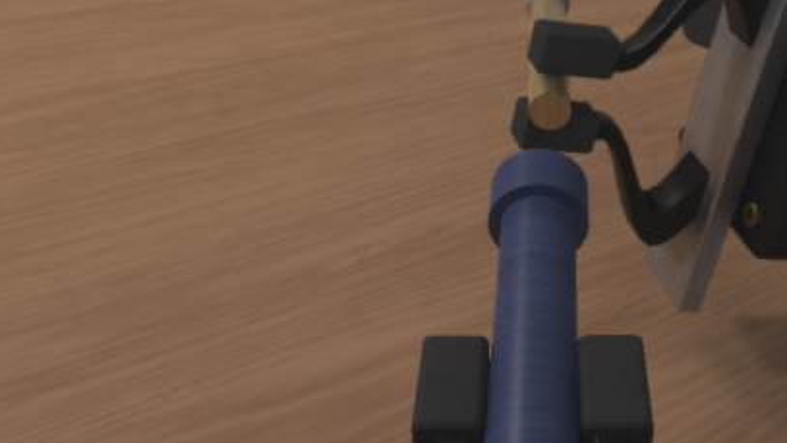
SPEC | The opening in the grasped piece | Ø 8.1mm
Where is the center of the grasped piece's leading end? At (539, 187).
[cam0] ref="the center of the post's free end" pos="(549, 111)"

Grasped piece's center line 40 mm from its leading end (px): (533, 377)
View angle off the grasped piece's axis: 37°
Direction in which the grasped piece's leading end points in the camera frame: [0.01, -0.60, 0.80]
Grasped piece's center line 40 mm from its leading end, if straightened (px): (540, 356)
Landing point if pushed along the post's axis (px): (539, 100)

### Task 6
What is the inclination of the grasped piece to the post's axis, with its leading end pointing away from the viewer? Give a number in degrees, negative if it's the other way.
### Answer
-5

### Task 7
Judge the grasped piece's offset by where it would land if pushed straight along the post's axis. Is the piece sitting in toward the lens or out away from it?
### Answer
in

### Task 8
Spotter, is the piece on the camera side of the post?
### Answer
Yes

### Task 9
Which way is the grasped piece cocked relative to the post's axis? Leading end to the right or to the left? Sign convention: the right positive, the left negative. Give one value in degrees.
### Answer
1
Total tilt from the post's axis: 5°
